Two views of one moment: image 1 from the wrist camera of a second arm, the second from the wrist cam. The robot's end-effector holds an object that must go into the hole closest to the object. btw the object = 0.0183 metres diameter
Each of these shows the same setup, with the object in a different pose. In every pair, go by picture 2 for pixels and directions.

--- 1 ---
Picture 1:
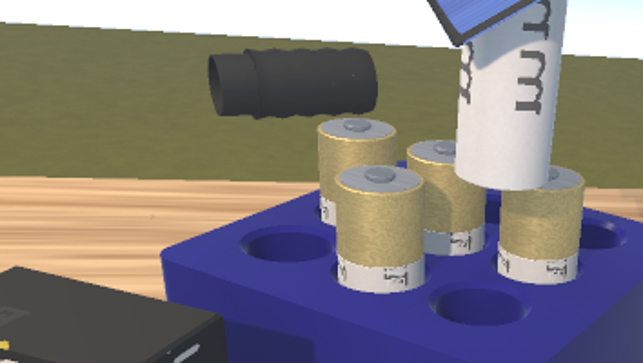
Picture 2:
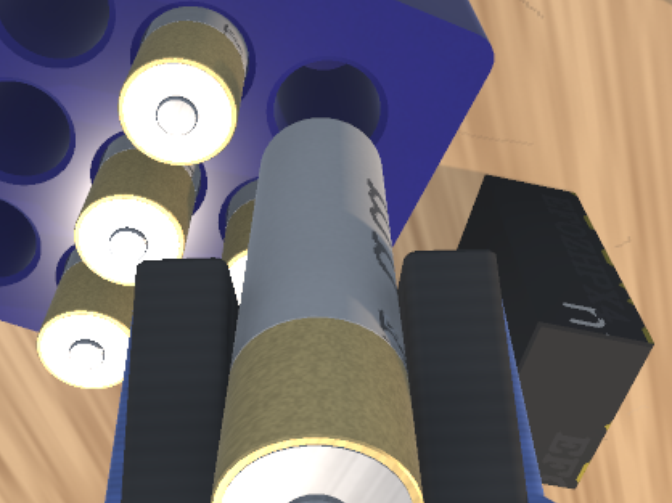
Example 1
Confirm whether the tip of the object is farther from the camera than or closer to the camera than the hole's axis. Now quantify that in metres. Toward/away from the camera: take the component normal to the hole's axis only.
0.0029 m closer
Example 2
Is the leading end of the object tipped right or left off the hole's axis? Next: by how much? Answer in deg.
1.0° right
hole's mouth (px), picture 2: (327, 113)
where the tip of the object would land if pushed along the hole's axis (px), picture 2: (319, 98)

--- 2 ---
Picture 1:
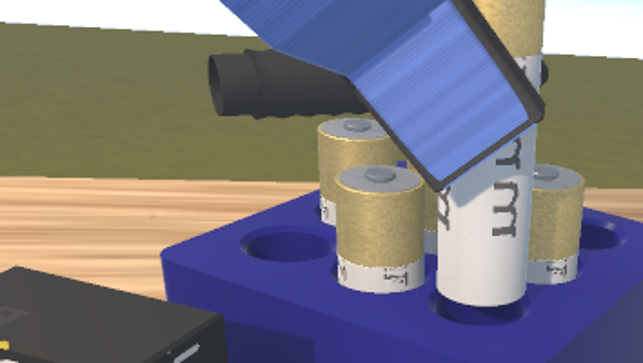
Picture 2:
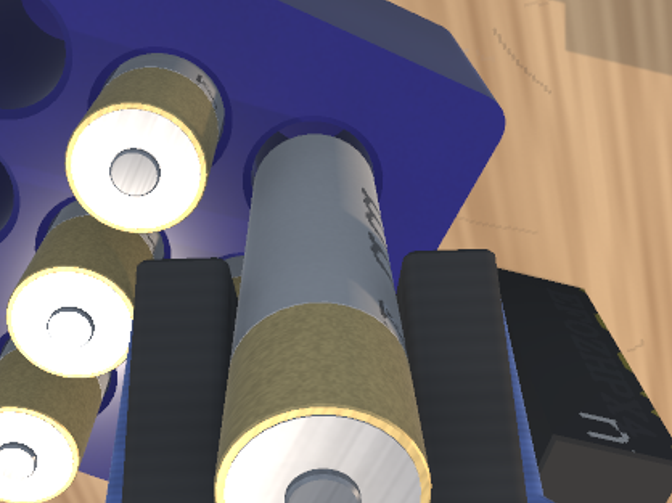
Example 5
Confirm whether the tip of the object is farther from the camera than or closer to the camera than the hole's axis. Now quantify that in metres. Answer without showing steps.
0.0001 m closer
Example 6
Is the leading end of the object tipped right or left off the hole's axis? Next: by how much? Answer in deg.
0.2° right
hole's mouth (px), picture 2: (312, 182)
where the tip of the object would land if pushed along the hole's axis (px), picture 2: (313, 181)

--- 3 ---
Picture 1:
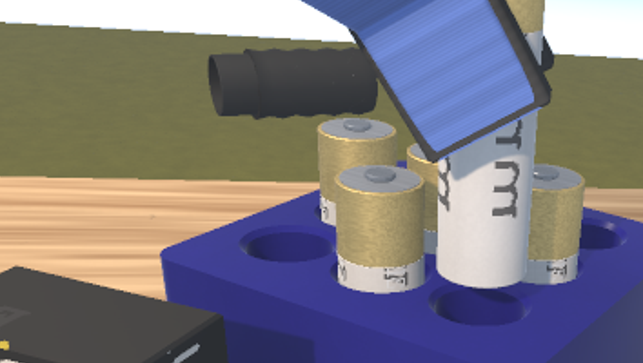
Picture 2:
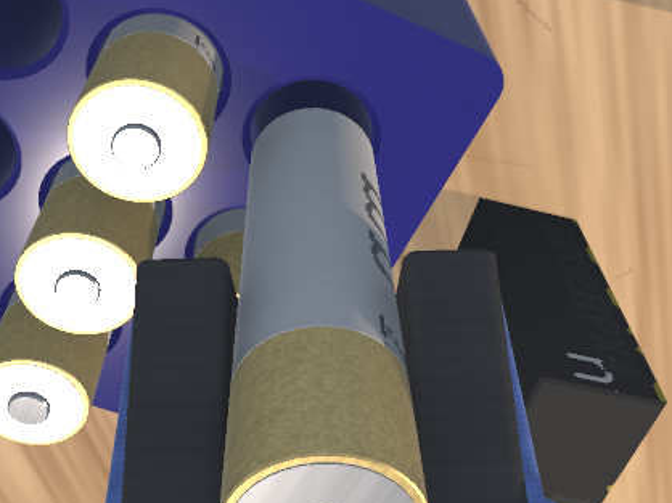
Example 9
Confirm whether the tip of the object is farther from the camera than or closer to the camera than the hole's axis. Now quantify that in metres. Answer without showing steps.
0.0000 m
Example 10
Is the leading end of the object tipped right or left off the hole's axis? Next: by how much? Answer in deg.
0.0°
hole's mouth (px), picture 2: (311, 139)
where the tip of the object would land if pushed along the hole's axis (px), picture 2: (311, 139)

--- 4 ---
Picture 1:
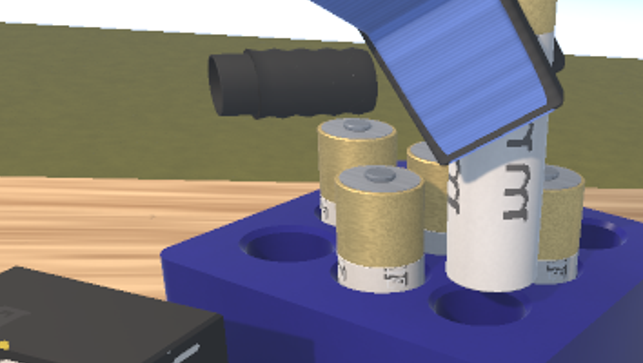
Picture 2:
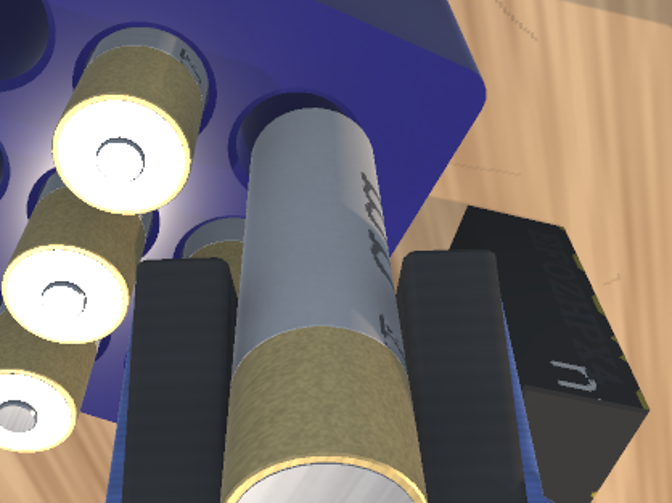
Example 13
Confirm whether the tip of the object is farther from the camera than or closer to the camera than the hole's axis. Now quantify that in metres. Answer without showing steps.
0.0022 m closer
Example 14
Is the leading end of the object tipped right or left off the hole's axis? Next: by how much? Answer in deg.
0.0°
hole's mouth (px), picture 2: (296, 150)
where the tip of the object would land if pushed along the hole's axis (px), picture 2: (311, 138)

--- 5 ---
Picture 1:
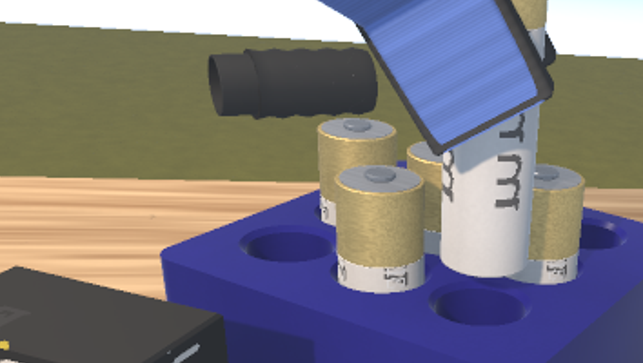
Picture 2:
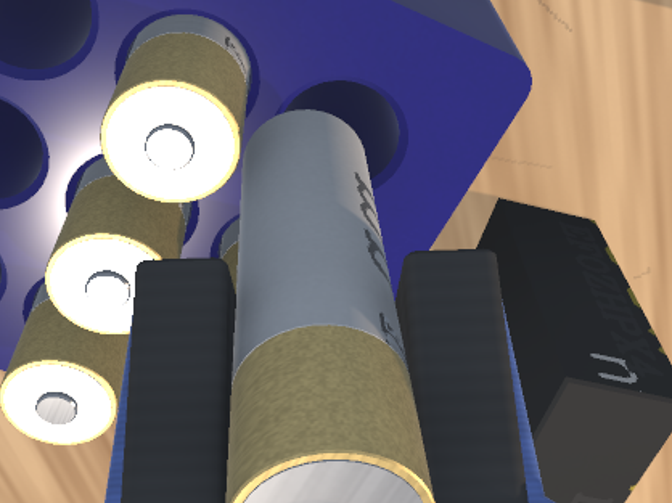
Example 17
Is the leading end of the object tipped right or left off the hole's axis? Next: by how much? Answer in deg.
1.6° left
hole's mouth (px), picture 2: (338, 140)
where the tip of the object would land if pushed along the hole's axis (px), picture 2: (303, 140)
